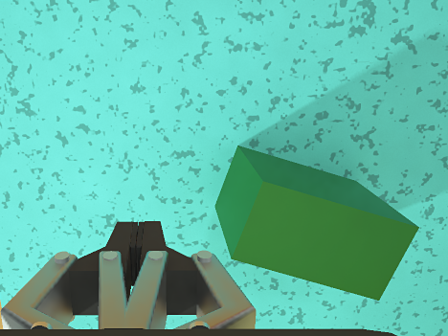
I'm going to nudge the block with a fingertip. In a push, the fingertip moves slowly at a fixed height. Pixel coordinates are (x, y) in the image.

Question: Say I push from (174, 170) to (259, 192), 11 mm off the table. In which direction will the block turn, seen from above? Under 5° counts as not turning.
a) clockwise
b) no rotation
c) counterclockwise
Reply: b
